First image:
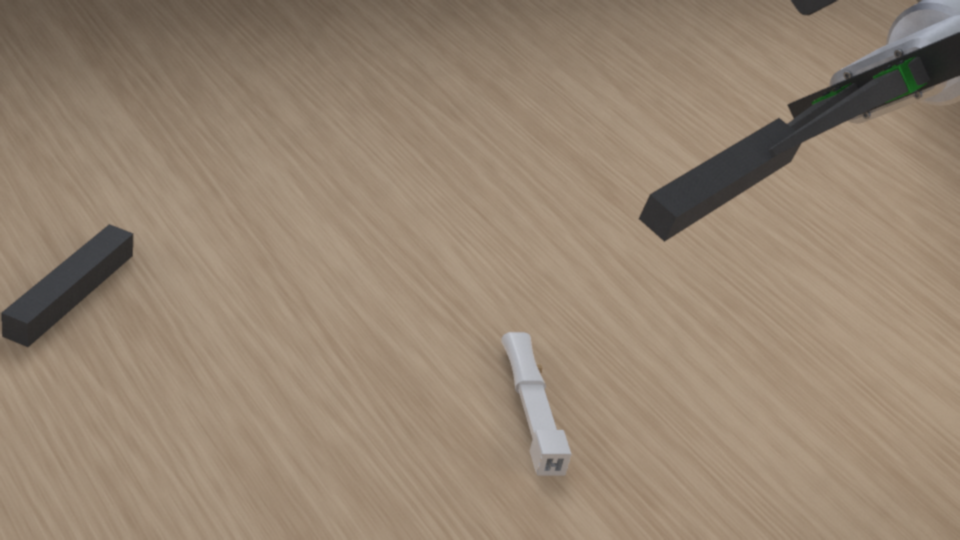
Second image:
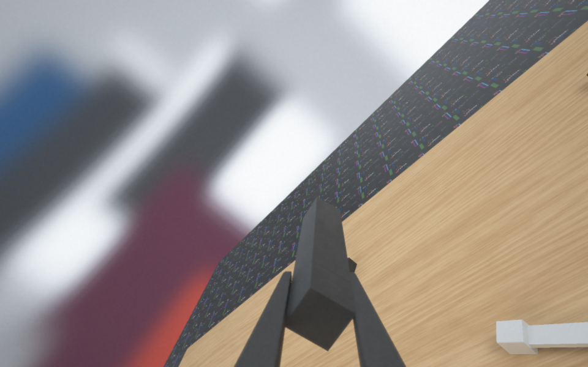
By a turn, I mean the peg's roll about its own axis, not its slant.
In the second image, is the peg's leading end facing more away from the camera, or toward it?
Away
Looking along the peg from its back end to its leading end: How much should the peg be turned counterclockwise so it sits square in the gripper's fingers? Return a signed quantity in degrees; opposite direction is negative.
32
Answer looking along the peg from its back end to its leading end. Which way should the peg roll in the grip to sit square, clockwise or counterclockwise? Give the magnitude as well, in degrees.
Counterclockwise, 32 degrees
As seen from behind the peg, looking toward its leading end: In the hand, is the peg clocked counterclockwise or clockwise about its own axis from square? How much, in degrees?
Clockwise, 32 degrees
